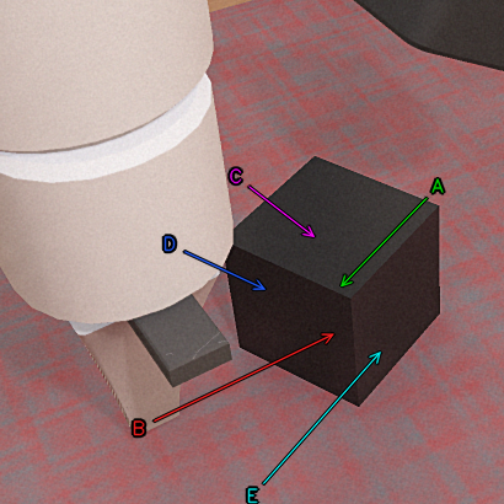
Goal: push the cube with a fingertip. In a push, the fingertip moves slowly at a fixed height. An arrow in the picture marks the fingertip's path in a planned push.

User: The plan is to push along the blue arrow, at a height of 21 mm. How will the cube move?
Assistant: It slides, and turns counterclockwise by about 15° (seen from above).

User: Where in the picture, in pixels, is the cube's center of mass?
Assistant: (336, 278)

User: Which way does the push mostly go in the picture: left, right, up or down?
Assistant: right

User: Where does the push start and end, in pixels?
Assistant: From (184, 251) to (264, 288)
